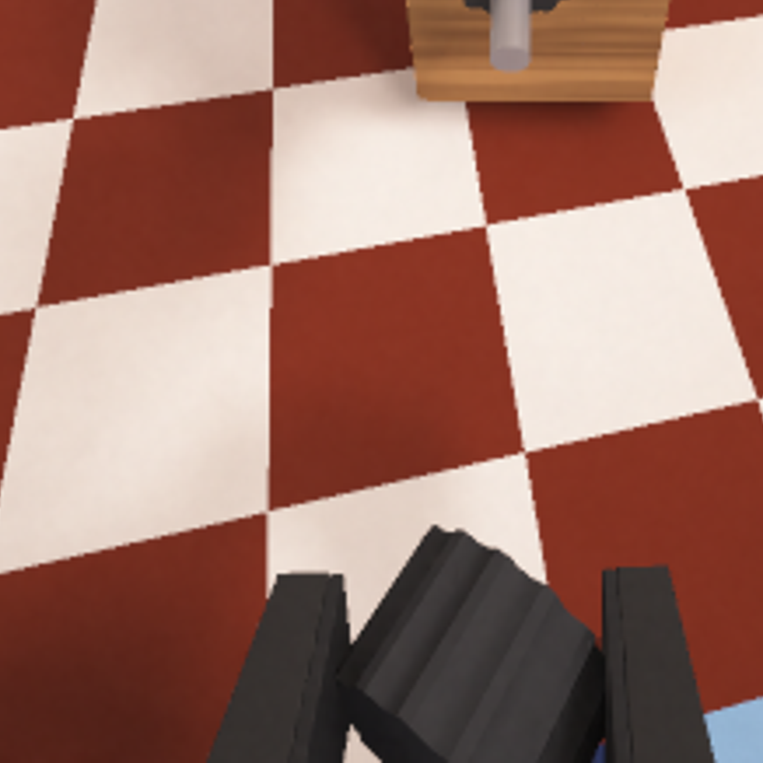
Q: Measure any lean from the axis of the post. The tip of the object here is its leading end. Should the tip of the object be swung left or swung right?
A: It should be swung left.
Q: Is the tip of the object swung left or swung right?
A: It's swung right.
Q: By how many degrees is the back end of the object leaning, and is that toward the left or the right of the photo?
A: 33°, toward the left.
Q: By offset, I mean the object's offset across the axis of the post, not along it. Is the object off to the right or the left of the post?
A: It's off to the right.
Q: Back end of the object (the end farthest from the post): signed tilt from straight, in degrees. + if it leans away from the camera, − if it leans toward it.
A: -9°
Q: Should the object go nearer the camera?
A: Yes
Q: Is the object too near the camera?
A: No
